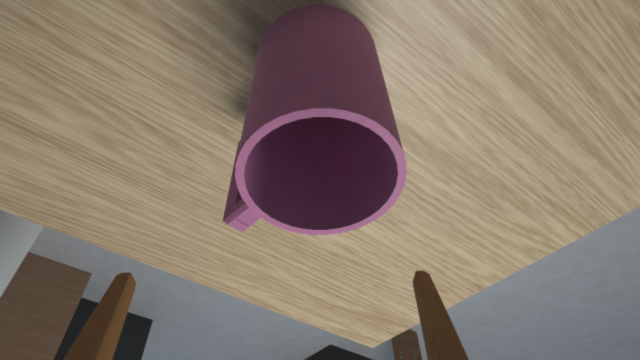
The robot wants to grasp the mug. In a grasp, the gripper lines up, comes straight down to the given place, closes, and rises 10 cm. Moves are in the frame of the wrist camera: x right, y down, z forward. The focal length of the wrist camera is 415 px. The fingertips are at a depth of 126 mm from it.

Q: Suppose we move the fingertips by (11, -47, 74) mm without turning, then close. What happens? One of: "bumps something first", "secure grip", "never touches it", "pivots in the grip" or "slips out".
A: secure grip
